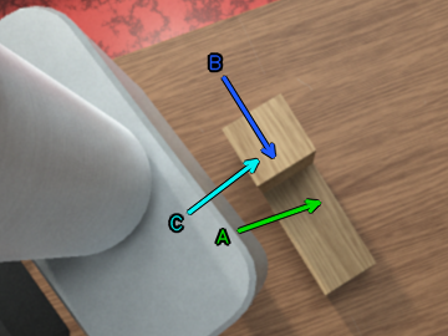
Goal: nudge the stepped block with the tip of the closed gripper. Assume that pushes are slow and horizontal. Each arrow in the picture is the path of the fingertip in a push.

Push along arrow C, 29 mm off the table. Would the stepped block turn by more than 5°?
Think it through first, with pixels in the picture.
The push goes from (189, 212) to (256, 161).
In the picture, it goes mostly right.
The center of mass is at (290, 181).
The push's line passes above the center of mass.
Pushing right, above the center of mass, turns it clockwise.
Answer: Yes
